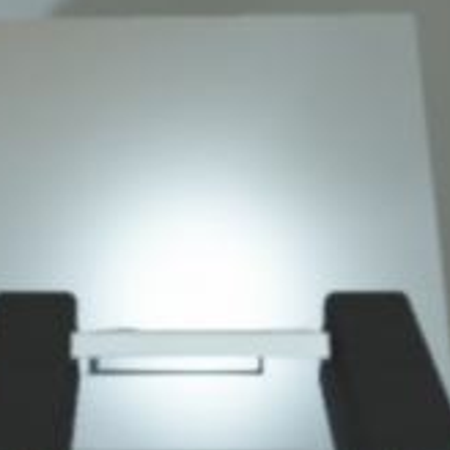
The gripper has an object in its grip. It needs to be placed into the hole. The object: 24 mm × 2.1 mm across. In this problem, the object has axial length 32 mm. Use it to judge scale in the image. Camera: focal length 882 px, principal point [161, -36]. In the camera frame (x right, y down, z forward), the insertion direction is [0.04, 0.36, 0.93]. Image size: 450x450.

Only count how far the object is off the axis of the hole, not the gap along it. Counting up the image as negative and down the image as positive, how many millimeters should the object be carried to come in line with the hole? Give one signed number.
+4 mm

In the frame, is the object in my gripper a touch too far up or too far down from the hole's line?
up

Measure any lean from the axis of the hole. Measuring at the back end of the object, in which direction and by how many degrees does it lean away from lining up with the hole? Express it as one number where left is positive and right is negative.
+2.7°
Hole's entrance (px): [175, 362]
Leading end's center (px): [210, 336]
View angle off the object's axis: 2.6°
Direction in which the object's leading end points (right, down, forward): [0.09, 0.36, 0.93]
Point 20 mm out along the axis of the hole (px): [171, 371]

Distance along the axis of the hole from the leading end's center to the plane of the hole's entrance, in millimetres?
Hard to tell from nearly end-on: roughly 13 to 28 mm. A look from the side would settle it.
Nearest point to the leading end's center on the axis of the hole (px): [172, 370]
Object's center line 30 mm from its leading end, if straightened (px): [214, 345]
